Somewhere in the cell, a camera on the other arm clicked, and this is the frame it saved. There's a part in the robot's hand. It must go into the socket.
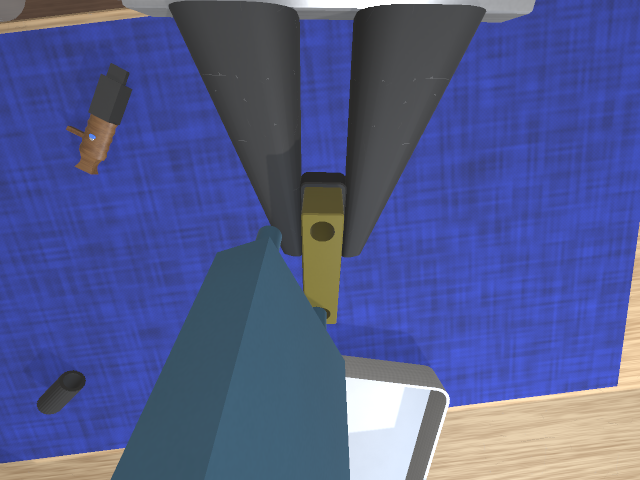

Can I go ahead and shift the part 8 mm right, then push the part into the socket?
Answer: No. Roll the part 22° clockwise, as seen from its back end. Then make that move, and push it straight in.
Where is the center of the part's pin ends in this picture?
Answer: (296, 277)
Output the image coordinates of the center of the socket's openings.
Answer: (321, 277)
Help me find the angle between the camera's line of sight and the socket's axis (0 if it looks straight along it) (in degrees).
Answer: 45
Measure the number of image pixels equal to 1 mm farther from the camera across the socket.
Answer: 2.2
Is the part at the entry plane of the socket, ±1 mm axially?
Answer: yes
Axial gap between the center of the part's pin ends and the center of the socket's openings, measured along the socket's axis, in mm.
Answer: 0 mm
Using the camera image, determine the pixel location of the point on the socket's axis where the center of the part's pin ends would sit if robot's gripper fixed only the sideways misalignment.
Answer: (321, 278)
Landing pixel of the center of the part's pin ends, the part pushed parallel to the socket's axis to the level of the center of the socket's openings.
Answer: (296, 276)
